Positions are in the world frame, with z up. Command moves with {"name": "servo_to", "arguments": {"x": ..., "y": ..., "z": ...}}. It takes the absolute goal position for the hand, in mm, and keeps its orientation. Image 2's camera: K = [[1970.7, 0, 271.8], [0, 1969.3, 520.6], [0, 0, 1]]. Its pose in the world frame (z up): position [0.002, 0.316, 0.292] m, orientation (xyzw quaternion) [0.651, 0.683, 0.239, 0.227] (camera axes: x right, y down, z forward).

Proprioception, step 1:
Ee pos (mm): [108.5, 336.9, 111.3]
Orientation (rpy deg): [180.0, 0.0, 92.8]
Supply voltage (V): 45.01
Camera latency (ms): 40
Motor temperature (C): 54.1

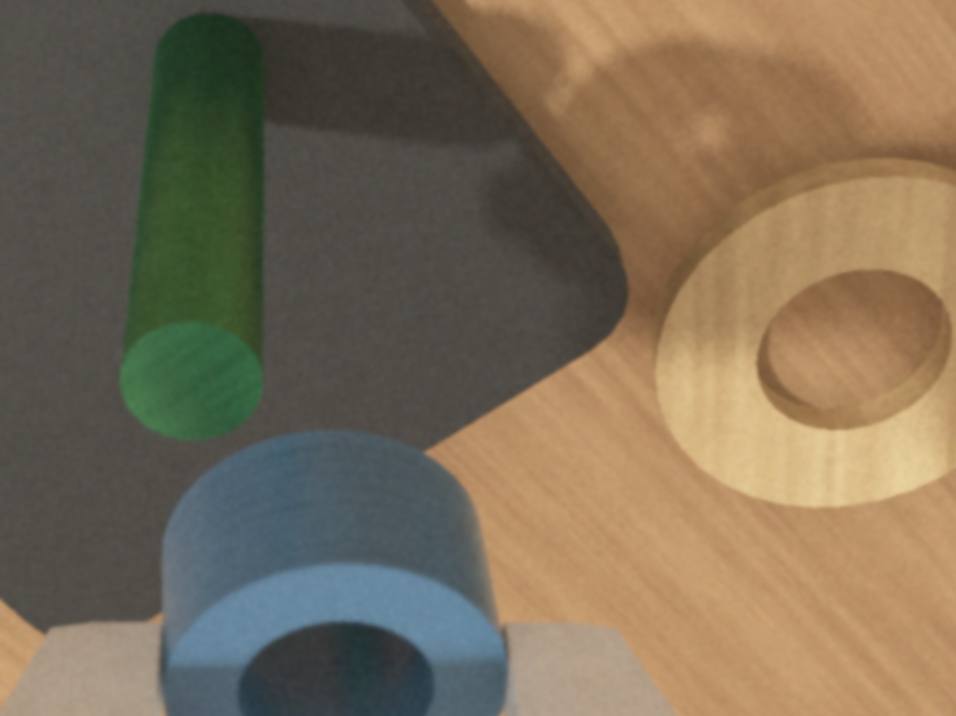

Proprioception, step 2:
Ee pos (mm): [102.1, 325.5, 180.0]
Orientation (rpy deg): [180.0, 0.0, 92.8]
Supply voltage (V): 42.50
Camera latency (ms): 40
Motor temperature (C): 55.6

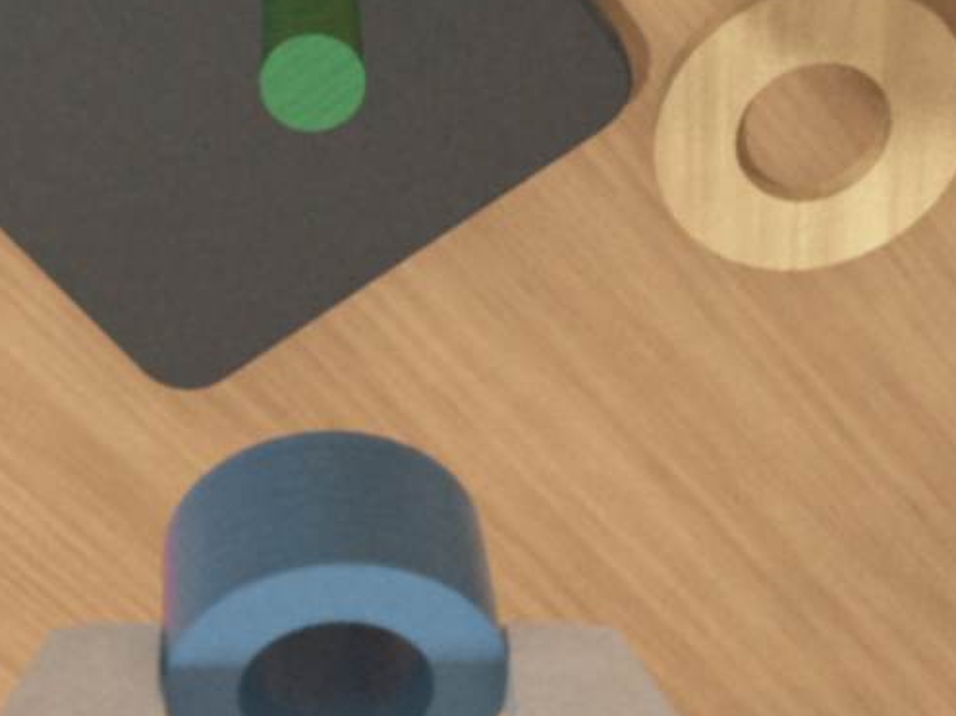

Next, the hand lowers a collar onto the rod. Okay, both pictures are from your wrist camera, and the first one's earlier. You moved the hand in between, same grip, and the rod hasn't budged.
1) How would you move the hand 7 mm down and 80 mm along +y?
{"name": "servo_to", "arguments": {"x": 102.1, "y": 405.5, "z": 173.0}}
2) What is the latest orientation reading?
[180.0, 0.0, 92.8]
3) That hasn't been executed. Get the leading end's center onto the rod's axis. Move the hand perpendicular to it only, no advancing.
{"name": "servo_to", "arguments": {"x": 100.0, "y": 325.8, "z": 180.0}}
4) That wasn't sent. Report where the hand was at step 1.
[108.5, 336.9, 111.3]
